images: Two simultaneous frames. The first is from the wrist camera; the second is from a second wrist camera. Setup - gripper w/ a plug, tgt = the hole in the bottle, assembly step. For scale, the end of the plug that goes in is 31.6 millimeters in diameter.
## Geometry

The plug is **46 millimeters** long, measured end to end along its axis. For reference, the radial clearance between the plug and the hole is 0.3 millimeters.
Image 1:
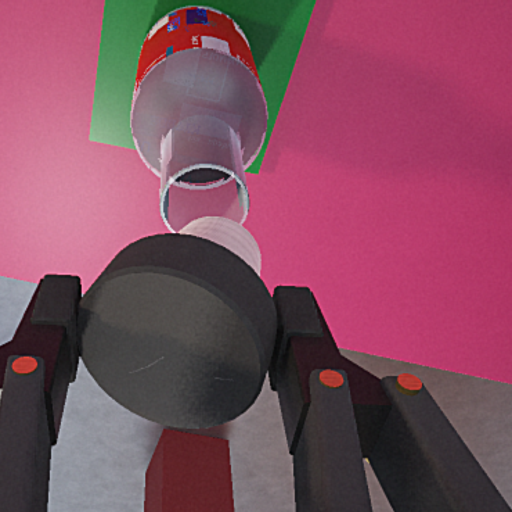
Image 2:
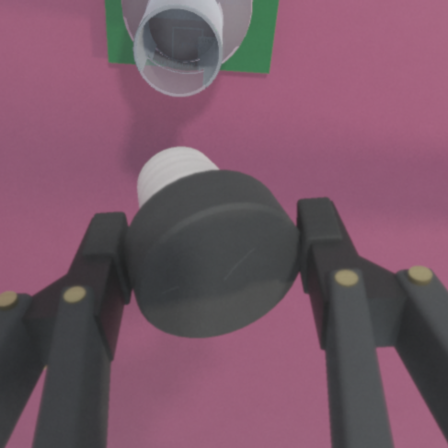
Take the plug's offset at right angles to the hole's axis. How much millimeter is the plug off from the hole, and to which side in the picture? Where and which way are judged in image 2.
6.2 mm to the right

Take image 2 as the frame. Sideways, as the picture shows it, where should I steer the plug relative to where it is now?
Further left

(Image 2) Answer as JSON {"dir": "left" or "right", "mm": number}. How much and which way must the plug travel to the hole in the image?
{"dir": "left", "mm": 6.2}

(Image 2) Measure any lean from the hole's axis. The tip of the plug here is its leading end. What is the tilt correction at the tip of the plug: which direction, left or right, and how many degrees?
Right, 18°

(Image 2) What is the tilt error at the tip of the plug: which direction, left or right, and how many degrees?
Left, 18°

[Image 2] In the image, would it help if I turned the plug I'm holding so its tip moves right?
Yes

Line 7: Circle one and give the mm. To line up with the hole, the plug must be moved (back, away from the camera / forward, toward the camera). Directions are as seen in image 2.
Forward, toward the camera, 19.9 mm

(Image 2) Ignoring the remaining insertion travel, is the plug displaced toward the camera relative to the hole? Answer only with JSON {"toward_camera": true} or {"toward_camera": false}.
{"toward_camera": false}
